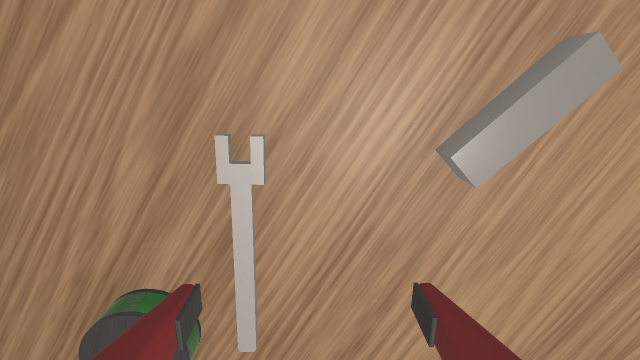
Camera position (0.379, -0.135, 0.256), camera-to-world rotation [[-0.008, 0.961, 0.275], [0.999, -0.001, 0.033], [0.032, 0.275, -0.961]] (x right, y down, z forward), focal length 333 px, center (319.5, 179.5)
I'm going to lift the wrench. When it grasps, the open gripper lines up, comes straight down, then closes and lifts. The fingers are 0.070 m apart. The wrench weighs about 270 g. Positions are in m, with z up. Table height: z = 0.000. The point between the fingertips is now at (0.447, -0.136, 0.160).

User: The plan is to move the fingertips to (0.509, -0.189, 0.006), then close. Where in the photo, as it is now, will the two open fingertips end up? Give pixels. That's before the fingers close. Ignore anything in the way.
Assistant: (200, 247) and (286, 247)

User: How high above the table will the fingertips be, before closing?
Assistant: 0.006 m

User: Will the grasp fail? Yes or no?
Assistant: No
